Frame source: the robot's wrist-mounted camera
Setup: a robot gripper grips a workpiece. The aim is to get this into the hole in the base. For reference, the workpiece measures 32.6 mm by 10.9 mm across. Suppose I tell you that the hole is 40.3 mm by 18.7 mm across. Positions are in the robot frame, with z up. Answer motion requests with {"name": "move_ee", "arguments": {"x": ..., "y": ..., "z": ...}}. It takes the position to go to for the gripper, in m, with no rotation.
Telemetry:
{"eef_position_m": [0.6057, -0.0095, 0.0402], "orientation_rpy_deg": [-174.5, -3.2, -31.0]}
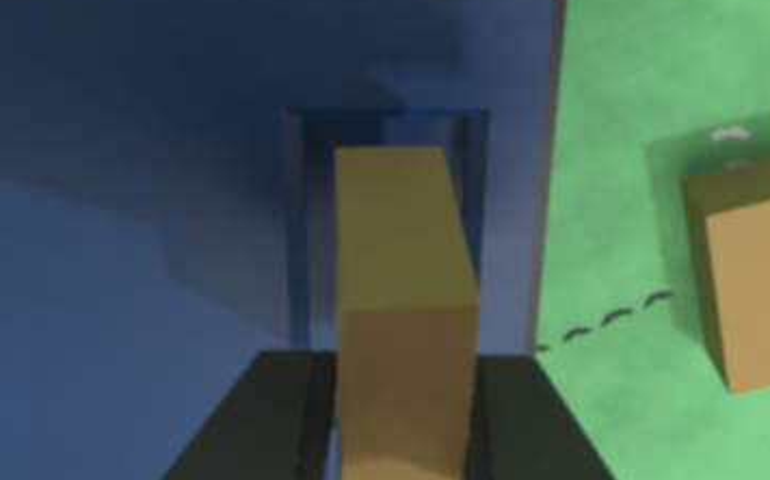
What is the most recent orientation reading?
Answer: [-174.5, -3.2, -31.0]

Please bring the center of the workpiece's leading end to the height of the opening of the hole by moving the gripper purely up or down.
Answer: {"name": "move_ee", "arguments": {"x": 0.6057, "y": -0.0095, "z": 0.0370}}
